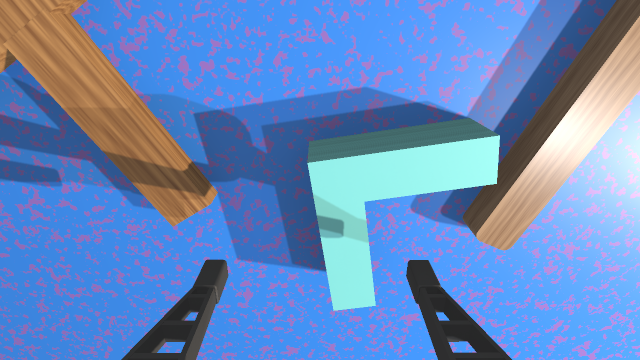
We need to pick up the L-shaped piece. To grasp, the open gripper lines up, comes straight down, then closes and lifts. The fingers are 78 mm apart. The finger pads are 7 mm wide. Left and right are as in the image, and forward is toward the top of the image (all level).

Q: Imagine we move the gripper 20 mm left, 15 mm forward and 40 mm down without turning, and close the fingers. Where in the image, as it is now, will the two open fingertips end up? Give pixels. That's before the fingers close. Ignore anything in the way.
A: [206, 196] and [354, 196]

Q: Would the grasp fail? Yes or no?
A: Yes

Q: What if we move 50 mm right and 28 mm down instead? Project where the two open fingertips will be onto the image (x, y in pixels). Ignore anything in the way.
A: [339, 232] and [491, 232]

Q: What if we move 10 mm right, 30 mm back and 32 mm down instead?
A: [265, 274] and [405, 274]

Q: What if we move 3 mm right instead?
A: [234, 268] and [413, 268]

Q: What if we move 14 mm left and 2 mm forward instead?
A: [195, 265] and [375, 265]

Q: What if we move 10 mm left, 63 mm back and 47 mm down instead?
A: [240, 301] and [362, 301]

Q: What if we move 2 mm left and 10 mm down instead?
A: [228, 254] and [397, 254]
